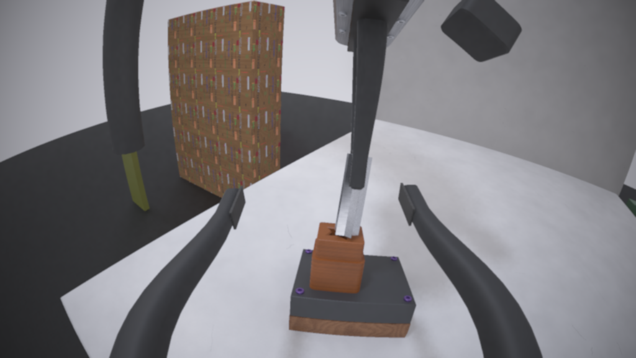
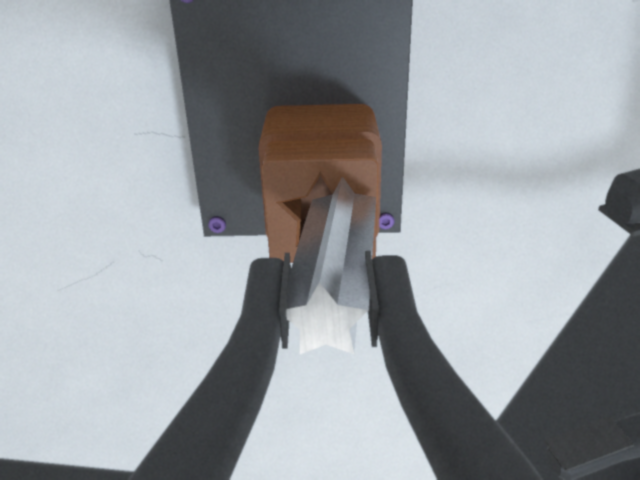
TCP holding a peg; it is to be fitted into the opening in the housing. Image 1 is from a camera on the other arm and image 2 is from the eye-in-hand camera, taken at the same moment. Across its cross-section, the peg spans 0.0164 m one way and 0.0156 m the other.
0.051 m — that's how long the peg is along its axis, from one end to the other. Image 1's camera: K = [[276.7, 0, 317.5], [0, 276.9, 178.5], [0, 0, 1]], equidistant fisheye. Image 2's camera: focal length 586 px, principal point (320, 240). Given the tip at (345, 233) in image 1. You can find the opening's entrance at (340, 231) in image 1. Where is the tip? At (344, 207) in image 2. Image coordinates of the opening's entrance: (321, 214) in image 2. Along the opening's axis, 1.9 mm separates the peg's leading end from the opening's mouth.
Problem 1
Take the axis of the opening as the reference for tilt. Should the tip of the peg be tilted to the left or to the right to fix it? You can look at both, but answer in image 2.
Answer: The tip should be tilted to the left.

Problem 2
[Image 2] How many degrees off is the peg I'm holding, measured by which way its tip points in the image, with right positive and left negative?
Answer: 6°

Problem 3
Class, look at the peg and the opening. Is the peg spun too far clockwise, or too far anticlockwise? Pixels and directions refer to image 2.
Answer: anticlockwise

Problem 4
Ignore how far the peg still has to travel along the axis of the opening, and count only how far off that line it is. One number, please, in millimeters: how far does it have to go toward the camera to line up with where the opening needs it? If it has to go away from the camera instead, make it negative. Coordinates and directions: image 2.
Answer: -2.7 mm

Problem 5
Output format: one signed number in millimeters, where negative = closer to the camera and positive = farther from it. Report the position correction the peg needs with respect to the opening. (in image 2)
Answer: 2.7

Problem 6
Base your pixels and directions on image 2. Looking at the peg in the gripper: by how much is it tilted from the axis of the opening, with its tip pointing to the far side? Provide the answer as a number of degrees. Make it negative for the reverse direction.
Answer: 4

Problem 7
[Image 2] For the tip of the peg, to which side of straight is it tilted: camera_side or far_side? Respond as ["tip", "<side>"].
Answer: ["tip", "far_side"]
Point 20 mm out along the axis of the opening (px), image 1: (344, 204)
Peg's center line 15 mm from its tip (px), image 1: (349, 211)
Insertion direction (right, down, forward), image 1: [-0.08, 0.97, 0.24]
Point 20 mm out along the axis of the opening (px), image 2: (321, 254)
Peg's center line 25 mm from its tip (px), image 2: (336, 253)
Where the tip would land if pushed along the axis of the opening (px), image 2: (344, 204)
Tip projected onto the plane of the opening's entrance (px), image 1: (345, 236)
